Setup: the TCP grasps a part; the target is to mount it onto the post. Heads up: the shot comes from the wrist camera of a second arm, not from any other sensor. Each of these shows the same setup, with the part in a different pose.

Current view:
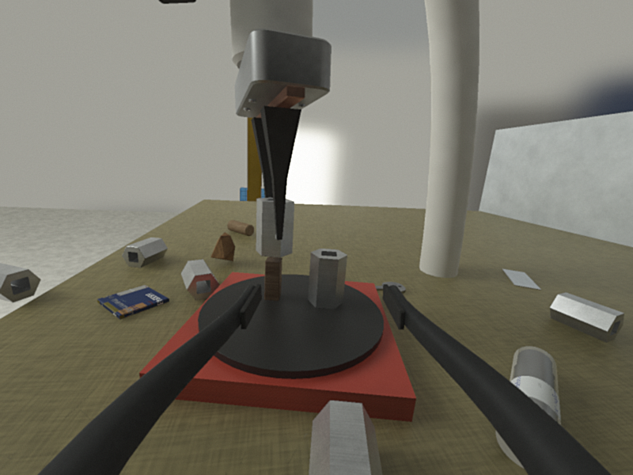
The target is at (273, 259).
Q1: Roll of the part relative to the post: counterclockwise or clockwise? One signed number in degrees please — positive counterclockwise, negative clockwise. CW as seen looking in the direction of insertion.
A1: 0

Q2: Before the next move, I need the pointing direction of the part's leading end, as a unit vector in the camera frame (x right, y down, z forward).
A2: [-0.07, 0.97, 0.25]

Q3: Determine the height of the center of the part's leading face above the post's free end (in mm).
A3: 7 mm

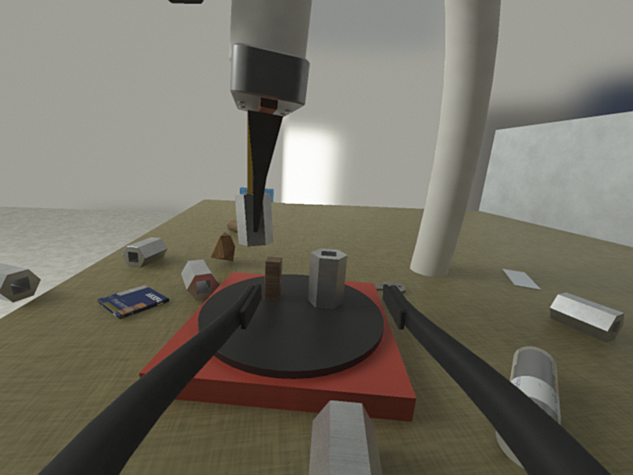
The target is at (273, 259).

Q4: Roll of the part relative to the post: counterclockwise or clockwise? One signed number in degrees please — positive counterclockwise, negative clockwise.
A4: 16

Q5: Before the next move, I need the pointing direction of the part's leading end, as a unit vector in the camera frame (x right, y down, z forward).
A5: [0.03, 0.98, 0.17]

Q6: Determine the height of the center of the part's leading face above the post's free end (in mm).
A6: 8 mm
